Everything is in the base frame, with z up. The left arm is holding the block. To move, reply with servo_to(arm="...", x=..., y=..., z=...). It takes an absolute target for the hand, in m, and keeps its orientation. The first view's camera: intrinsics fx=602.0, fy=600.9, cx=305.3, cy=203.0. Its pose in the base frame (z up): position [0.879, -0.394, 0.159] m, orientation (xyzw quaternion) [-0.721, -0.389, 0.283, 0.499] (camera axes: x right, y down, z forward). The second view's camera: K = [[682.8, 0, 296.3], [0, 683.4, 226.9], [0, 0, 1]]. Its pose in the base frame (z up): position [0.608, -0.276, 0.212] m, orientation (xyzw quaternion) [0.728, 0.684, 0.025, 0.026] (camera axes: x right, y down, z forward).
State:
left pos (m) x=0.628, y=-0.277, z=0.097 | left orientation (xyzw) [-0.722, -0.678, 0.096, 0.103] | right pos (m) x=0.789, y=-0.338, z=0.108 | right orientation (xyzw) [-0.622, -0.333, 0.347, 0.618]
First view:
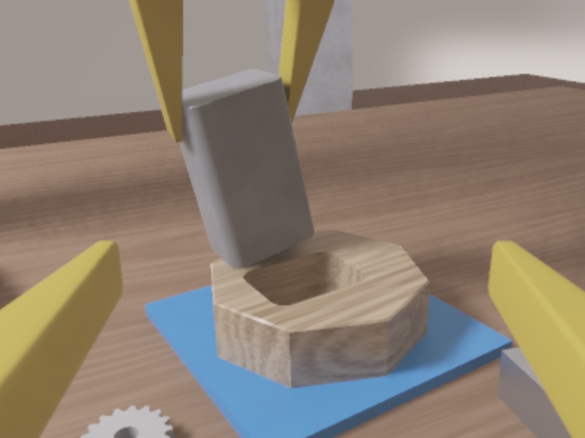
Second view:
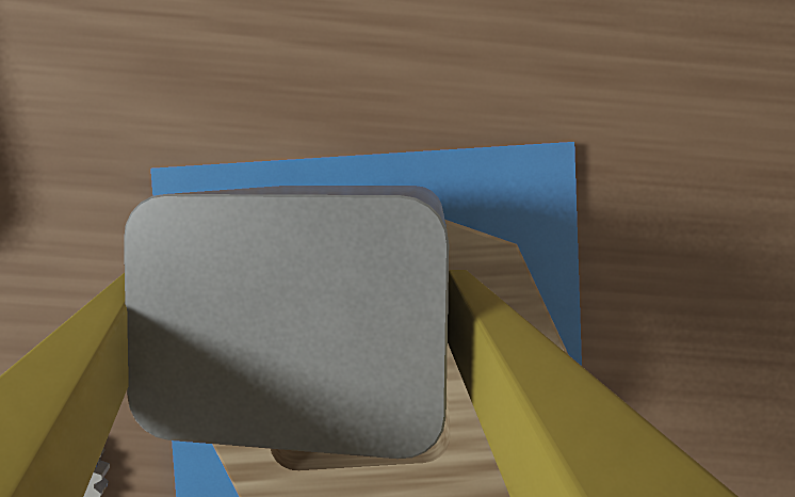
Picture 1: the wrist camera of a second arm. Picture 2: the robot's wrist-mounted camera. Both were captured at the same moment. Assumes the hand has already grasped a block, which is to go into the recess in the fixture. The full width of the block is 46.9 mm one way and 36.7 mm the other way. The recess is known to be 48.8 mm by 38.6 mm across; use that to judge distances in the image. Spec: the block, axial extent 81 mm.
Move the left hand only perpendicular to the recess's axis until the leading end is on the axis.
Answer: servo_to(arm="left", x=0.666, y=-0.276, z=0.097)
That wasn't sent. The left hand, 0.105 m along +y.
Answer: servo_to(arm="left", x=0.628, y=-0.172, z=0.097)
